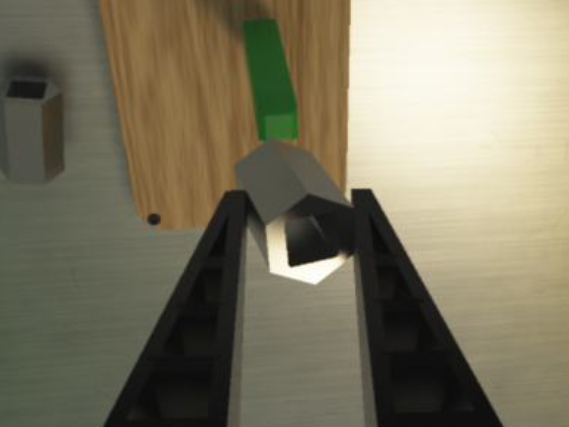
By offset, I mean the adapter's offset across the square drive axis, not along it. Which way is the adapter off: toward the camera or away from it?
Toward the camera, 1 mm.

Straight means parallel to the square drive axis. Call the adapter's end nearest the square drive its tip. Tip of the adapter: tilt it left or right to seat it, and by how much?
Right by 11°

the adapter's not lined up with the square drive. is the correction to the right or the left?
to the right

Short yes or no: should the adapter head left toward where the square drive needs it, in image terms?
No

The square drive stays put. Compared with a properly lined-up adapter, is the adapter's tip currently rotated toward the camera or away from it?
The tip is rotated 8° away from the camera.

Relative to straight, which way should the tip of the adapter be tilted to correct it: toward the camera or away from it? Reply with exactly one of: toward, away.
toward

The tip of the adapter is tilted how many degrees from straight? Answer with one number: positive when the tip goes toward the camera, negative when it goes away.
-8°
